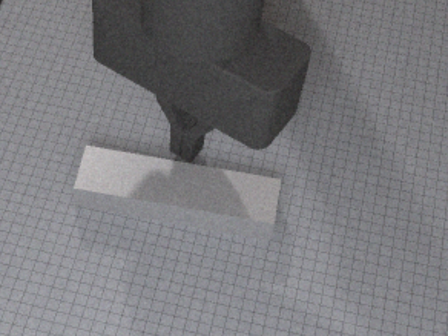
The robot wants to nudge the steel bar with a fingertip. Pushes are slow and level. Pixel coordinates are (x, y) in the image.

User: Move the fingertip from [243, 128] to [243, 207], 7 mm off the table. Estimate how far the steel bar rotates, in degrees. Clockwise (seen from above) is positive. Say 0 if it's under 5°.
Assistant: 20
